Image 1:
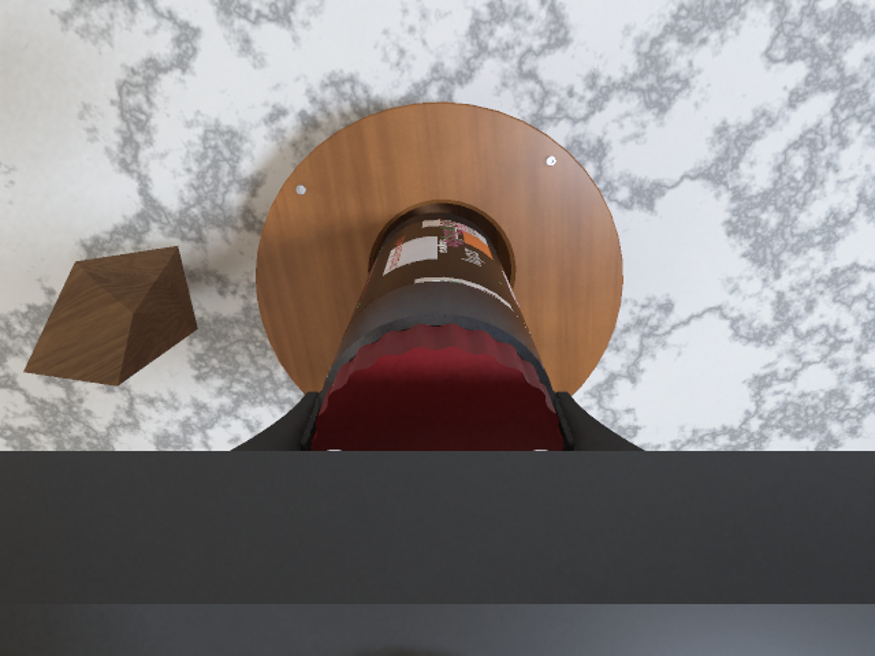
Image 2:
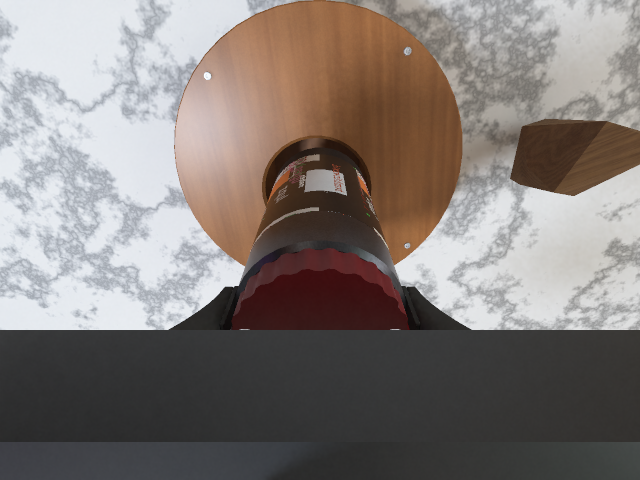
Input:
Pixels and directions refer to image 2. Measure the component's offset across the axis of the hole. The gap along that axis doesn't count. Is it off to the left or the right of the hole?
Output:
right
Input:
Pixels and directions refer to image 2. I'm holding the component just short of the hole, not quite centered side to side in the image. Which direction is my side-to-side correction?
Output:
Leftward.
